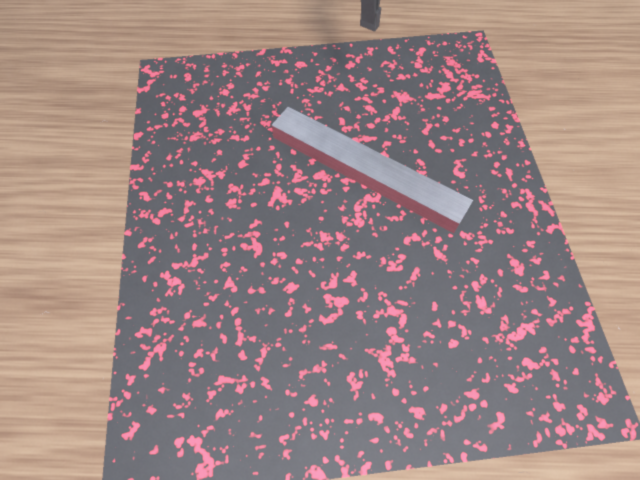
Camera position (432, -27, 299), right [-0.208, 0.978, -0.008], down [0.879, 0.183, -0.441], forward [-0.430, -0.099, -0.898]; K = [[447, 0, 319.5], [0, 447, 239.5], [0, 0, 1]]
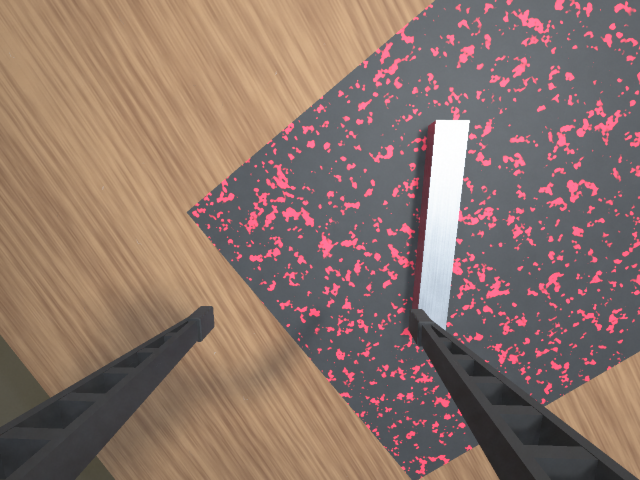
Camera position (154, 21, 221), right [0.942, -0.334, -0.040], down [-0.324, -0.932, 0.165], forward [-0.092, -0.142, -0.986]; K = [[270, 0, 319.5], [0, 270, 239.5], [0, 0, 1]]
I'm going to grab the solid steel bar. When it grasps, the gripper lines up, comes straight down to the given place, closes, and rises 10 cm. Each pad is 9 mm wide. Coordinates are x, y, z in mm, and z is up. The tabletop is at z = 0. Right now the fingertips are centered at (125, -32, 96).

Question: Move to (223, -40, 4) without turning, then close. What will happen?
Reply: It's held firmly, and lifts cleanly.

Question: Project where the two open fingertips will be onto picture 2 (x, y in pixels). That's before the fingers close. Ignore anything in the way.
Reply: (375, 238) and (498, 239)

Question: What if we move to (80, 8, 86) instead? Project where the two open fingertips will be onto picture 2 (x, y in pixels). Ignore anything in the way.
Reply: (116, 265) and (297, 267)

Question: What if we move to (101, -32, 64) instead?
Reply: (201, 305) and (357, 308)

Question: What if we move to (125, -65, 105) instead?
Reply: (232, 385) and (434, 390)

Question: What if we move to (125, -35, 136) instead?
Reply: (168, 373) and (444, 380)

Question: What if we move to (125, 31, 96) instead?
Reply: (161, 196) and (368, 196)

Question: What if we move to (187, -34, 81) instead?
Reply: (332, 272) and (517, 274)

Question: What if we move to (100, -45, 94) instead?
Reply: (181, 350) and (367, 354)
